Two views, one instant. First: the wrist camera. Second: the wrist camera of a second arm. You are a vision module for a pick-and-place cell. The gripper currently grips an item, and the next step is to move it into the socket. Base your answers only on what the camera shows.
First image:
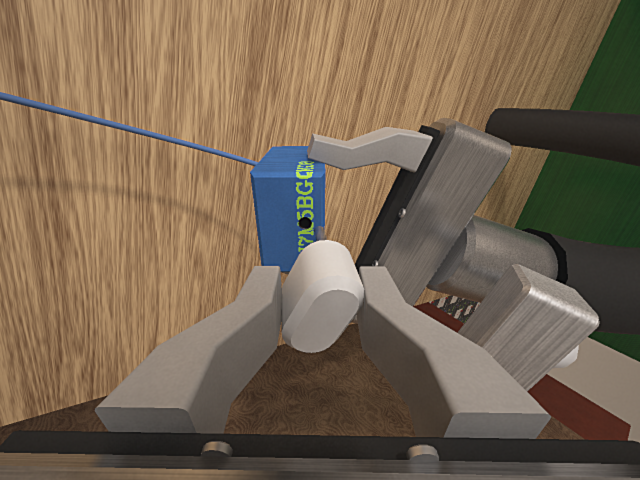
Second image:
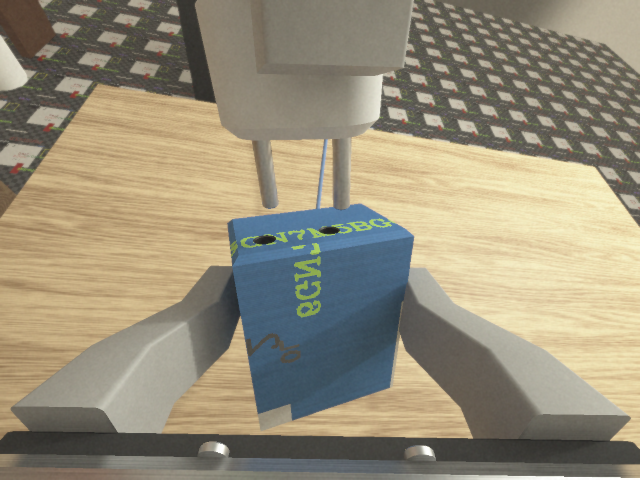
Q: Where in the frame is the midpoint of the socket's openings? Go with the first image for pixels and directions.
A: [305, 241]
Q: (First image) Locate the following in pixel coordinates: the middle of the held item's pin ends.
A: [309, 247]
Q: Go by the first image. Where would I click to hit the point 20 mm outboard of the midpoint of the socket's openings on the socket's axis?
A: [303, 264]
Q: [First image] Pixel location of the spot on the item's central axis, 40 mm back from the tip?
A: [322, 314]
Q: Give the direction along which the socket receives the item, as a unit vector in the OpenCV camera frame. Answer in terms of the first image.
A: [0.02, -0.49, 0.87]
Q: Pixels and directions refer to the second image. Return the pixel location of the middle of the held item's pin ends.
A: [305, 206]
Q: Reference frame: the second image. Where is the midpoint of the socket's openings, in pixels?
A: [298, 234]
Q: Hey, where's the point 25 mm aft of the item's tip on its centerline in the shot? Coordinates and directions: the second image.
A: [297, 100]
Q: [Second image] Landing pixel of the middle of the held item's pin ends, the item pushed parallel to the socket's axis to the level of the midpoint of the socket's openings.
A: [306, 236]
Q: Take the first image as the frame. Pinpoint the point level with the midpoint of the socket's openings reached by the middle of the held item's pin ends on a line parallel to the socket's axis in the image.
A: [310, 238]
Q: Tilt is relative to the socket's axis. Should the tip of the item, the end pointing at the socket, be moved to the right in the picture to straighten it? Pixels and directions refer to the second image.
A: No
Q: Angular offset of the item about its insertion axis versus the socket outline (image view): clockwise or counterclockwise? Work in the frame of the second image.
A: clockwise
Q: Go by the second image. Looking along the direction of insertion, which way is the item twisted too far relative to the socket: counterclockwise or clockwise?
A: clockwise
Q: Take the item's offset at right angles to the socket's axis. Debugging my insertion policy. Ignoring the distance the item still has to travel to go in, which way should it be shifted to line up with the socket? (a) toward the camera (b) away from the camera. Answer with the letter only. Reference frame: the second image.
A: b
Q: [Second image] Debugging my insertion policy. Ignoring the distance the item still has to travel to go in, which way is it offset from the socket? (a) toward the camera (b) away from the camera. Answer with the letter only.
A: a
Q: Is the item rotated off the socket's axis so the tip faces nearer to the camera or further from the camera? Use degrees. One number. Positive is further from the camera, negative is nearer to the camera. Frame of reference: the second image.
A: 9
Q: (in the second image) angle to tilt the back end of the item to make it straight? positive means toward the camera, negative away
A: -9°
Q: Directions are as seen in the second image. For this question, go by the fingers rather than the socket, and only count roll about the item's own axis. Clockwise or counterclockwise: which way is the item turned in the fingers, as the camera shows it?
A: clockwise
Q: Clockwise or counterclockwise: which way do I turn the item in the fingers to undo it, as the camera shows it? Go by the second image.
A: counterclockwise
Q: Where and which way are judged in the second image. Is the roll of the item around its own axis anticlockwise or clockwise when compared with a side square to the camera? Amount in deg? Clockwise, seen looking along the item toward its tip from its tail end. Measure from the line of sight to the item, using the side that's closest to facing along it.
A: Clockwise, 11°
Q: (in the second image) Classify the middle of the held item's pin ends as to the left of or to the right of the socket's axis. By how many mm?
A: Right, 2 mm
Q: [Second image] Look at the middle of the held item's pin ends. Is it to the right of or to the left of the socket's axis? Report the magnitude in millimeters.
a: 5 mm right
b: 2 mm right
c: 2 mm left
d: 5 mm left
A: b
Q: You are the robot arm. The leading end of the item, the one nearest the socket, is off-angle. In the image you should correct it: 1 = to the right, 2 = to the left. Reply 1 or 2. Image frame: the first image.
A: 1
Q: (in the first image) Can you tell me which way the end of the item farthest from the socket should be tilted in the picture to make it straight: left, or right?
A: Left
